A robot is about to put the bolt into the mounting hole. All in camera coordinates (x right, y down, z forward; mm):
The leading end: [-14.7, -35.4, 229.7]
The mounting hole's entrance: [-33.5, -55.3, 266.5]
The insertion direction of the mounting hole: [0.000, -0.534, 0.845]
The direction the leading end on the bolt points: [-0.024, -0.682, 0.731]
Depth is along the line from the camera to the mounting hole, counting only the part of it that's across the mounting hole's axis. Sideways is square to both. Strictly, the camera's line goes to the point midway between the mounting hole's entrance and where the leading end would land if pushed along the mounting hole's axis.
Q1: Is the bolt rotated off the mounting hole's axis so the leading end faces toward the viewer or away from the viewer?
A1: Toward

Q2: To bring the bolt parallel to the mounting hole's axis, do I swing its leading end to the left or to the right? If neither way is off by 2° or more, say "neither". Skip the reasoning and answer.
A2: Right

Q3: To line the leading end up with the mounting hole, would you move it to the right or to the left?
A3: Left

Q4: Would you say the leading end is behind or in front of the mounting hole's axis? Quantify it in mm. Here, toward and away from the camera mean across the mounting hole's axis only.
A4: In front, 7 mm
